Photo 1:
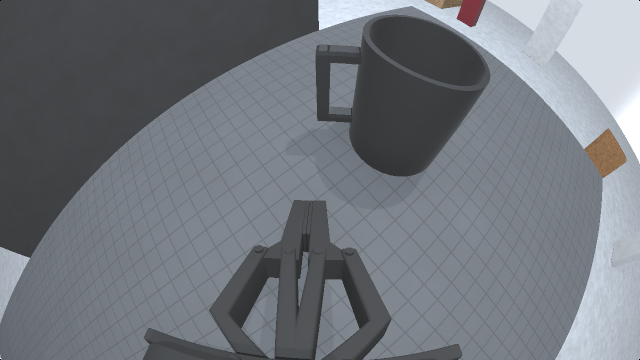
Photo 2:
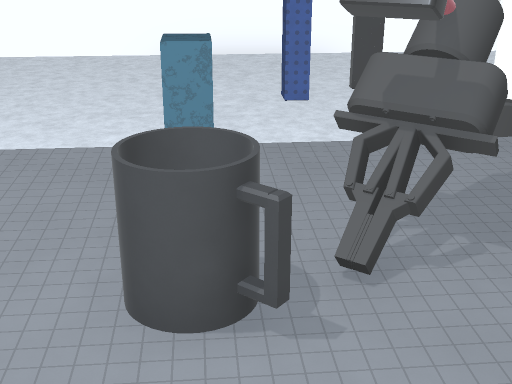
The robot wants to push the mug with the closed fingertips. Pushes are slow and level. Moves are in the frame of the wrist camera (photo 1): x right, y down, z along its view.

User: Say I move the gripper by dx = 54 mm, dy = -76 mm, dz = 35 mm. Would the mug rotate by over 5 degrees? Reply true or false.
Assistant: true
